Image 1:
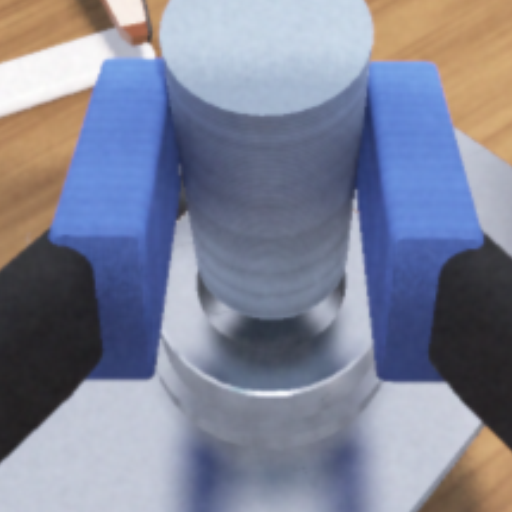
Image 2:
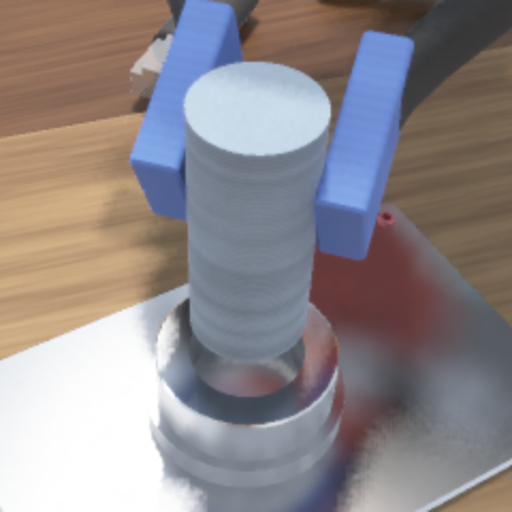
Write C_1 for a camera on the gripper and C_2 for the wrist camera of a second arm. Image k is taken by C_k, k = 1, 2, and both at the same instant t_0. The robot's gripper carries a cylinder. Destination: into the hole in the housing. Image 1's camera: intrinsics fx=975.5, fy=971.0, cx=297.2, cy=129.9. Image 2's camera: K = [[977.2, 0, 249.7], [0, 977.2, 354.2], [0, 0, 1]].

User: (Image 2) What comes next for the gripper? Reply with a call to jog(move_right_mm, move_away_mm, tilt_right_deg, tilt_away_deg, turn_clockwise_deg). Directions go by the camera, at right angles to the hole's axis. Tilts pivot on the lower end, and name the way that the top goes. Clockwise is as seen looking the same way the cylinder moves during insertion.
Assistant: jog(0.1, -0.1, 0, 0, 0)
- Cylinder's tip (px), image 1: (271, 248)
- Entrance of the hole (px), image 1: (271, 278)
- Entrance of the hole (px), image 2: (247, 349)
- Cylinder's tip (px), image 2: (248, 315)
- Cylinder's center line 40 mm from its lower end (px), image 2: (256, 127)
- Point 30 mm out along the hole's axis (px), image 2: (252, 228)
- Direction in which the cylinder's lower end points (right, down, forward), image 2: [-0.03, 0.61, 0.79]
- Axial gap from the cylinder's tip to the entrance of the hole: 9.2 mm
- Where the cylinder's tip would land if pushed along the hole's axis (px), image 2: (246, 348)
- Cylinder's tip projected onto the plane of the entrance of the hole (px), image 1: (272, 279)

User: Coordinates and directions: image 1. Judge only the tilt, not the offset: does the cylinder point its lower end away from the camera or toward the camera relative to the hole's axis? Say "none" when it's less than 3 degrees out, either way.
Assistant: none
